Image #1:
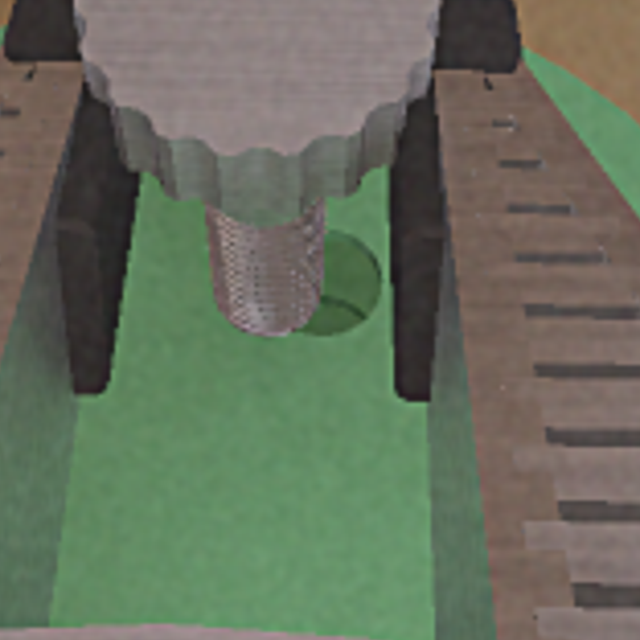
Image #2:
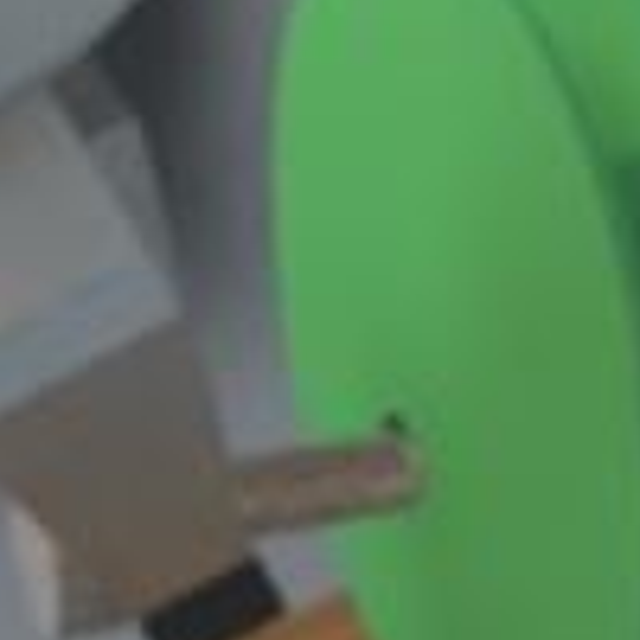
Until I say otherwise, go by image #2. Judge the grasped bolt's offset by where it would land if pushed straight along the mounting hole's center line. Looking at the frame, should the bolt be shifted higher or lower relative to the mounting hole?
Higher
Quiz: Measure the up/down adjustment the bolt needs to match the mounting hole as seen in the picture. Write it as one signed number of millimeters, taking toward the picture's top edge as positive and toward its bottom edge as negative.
+2 mm
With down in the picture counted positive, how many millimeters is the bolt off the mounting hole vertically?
2 mm
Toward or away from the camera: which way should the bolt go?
Away from the camera
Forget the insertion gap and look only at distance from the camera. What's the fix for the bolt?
Move it away from the camera.
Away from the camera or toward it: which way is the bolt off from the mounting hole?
toward
